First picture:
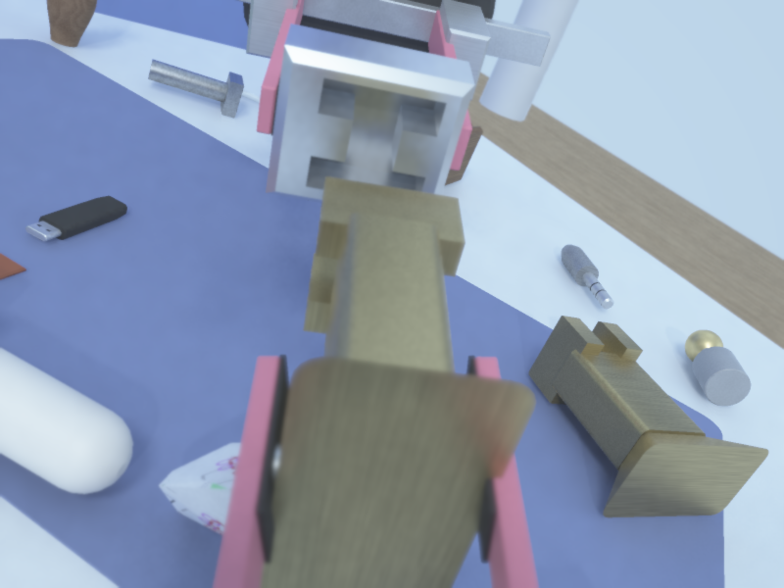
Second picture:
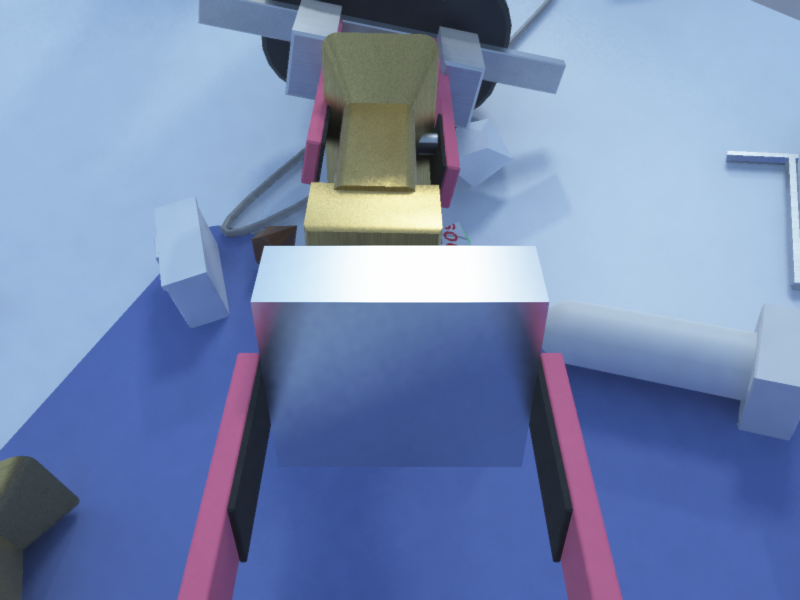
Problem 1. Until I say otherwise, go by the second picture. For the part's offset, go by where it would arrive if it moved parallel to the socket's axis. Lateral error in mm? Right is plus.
-3 mm

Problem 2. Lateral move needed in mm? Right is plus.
3 mm

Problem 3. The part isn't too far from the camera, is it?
Yes, it is.
